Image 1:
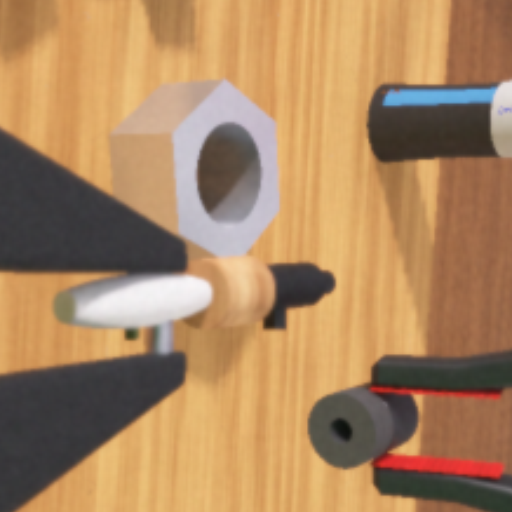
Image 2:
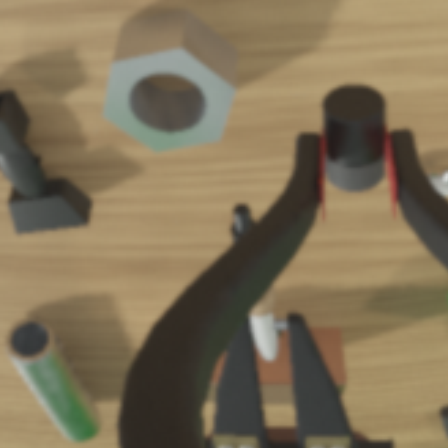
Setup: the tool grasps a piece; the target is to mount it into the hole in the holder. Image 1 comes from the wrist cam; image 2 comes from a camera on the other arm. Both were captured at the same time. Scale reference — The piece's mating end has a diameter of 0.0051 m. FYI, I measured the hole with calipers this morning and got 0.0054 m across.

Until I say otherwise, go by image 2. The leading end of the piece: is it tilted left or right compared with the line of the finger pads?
left

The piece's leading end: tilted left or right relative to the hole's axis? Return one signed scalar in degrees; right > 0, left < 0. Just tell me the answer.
0

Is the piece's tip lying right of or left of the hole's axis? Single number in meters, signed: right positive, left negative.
-0.0324

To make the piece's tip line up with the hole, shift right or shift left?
right

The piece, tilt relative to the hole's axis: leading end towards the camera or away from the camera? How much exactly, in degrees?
away, 1°

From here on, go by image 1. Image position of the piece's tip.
(325, 282)

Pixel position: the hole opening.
(340, 431)

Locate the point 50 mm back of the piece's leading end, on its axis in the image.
(176, 296)

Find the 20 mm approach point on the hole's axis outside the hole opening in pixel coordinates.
(293, 449)

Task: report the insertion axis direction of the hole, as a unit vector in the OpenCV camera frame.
[0.58, -0.01, 0.81]

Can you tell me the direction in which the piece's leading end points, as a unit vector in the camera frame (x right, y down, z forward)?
[0.57, -0.01, 0.82]

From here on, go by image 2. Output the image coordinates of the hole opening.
(355, 171)

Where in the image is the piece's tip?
(241, 208)

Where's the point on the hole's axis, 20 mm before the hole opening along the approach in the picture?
(357, 221)

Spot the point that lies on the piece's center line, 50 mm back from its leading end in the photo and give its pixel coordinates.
(261, 315)

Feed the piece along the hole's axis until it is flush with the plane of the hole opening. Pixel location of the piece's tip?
(236, 180)

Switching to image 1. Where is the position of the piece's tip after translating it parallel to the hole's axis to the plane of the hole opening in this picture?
(349, 280)
